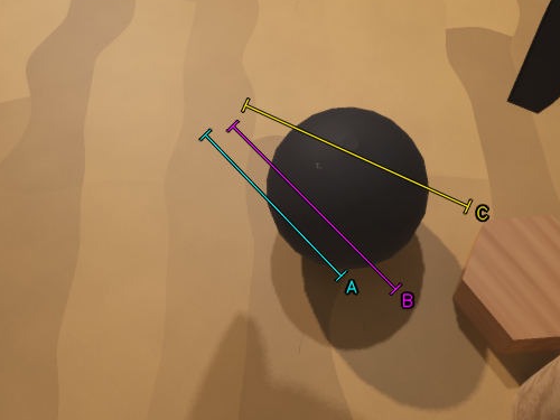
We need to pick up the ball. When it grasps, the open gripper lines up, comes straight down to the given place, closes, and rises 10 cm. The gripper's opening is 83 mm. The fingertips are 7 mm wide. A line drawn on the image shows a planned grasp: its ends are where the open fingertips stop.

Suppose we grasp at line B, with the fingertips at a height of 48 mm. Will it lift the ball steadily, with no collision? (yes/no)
no
